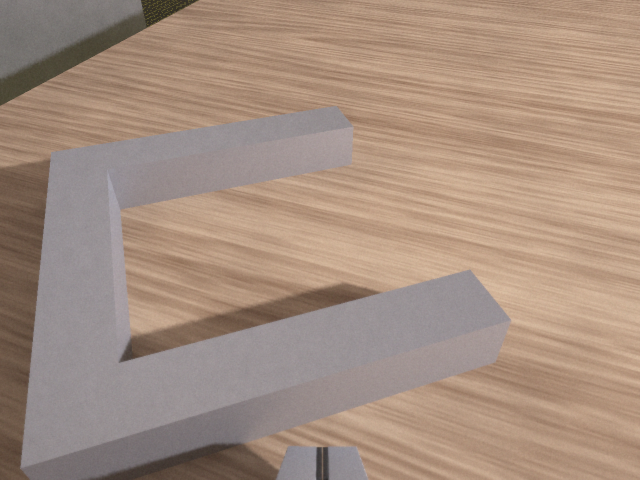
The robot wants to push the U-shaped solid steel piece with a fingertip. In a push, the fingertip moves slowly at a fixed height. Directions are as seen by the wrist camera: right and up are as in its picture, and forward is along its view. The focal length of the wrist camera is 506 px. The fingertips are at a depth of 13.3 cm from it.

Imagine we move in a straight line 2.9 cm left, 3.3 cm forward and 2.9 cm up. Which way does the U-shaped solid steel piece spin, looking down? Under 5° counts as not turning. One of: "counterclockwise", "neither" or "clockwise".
neither

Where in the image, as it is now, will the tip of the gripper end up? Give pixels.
(233, 342)
